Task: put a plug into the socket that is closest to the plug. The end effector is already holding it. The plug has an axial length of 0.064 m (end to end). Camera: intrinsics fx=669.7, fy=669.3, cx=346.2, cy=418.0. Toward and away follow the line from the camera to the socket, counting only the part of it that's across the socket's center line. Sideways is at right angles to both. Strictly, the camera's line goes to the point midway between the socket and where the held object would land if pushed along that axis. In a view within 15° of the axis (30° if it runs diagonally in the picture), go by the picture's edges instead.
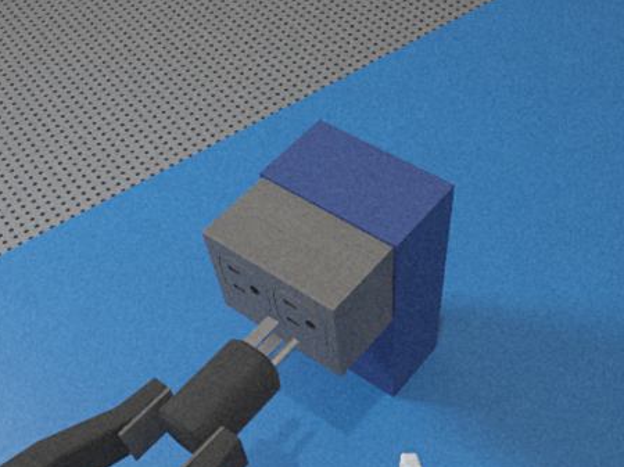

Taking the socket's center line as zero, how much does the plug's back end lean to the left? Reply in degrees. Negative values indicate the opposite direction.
0
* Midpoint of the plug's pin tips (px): (285,334)
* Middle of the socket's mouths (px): (300,318)
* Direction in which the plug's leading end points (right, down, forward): [0.61, -0.71, 0.35]
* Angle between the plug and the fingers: 2 degrees
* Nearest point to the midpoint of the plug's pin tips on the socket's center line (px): (285,334)
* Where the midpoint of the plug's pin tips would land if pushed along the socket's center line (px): (300,318)
